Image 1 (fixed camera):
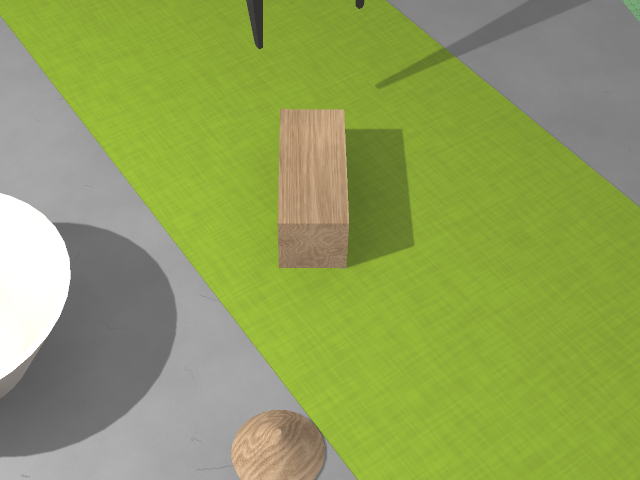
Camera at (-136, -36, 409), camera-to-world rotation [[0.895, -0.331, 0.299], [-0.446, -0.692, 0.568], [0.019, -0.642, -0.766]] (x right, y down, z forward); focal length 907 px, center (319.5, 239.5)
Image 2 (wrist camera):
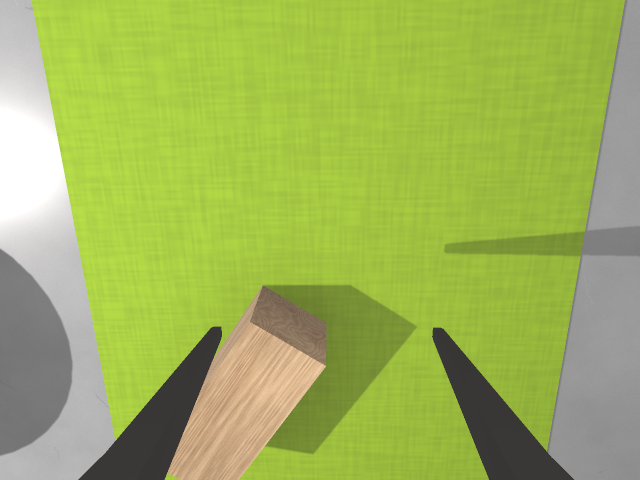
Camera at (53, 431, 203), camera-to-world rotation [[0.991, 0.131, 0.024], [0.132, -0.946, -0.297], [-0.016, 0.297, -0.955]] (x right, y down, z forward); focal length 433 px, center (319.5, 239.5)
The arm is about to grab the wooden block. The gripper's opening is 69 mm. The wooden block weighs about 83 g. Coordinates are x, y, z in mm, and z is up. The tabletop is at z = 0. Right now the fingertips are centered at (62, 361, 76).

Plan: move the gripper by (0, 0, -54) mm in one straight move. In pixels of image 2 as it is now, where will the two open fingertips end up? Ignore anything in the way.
(249, 270) and (404, 271)

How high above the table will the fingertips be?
22 mm

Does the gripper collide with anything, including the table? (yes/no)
no
